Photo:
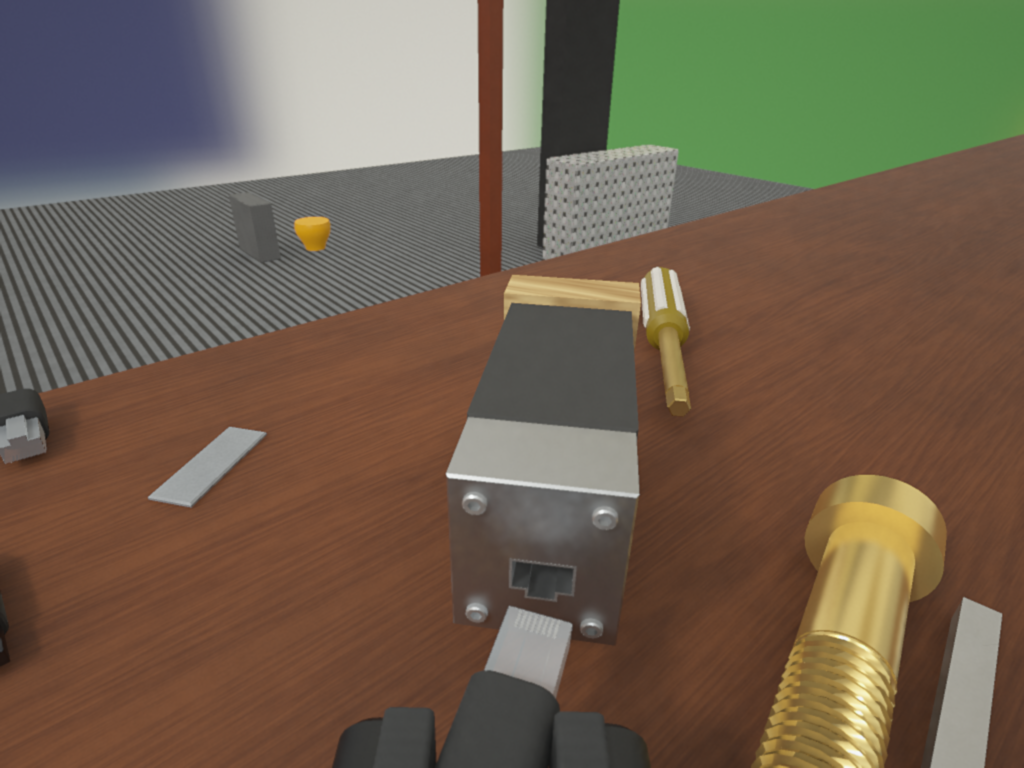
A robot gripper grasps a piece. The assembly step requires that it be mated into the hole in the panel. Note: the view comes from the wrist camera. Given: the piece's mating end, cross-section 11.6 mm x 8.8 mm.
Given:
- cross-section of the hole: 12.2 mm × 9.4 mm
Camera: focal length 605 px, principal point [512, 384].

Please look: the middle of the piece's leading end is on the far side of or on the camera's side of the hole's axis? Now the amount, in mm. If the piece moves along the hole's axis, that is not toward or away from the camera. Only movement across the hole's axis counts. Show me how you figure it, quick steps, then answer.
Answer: Tip at [539, 625], hole at [542, 577]
Gap along the axis ≈ 12.1 mm
Pushed straight in, it lands at [546, 574]
Its miss has a component of 3.2 px towards the camera
Scale that way ≈ 3.59 px/mm
Offset = 3.2 / 3.59 = 0.9 mm
Answer: 0.9 mm to the camera's side
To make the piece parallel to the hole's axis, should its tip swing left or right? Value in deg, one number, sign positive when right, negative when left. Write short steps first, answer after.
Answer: Tip at [539, 625]
20 mm back along its center line: [505, 732]
If it were straight, that would be at [525, 734]
The difference has a component of 20.6 px left
At about 6.56 px/mm, that's 20.6 / 6.56 = 3.1 mm
Its back end leans asin(3.1 / 20) = 9° that way, so its tip points right
Answer: -9
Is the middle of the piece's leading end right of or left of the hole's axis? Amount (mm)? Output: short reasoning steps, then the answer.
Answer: Tip at [539, 625], hole at [542, 577]
Gap along the axis ≈ 12.1 mm
Pushed straight in, it lands at [546, 574]
Its miss has a component of 3.9 px right
Scale that way ≈ 5.06 px/mm
Offset = 3.9 / 5.06 = 0.8 mm
Answer: 0.8 mm right
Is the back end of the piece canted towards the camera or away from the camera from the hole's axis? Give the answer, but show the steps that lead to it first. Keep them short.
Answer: If it were straight, the piece would be seen about 51° from end-on
It's seen about 54° from end-on
Its back end leans 54 - 51 = 3° away from the camera, so its tip points towards the camera
Answer: Away
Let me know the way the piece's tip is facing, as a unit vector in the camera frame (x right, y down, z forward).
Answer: [0.30, -0.49, 0.82]
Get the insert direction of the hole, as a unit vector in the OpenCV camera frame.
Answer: [0.15, -0.49, 0.86]
